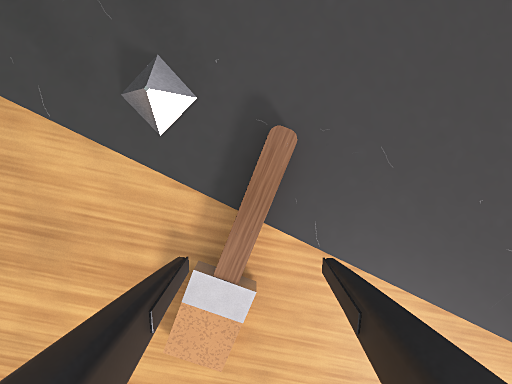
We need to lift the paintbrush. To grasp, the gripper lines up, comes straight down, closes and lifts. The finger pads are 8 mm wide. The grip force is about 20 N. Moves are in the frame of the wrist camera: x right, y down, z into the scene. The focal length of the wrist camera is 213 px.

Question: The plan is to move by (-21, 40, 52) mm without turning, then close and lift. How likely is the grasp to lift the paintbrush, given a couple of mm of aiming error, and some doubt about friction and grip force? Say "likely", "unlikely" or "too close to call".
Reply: too close to call
